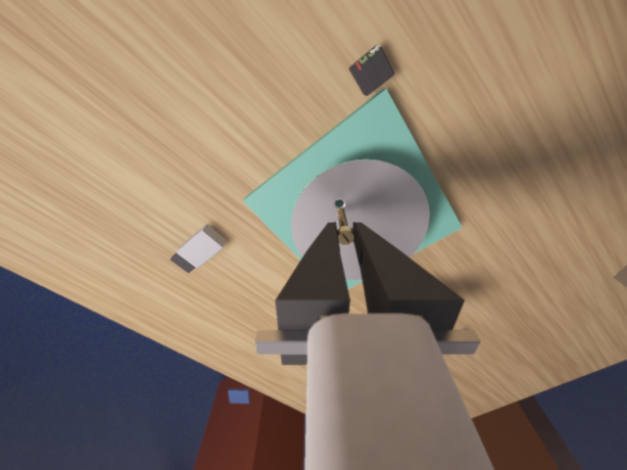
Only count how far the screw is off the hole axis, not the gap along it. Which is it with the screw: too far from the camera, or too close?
Too far from the camera, 3.4 mm.

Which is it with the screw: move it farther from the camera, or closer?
Move it closer to the camera, 3.4 mm.
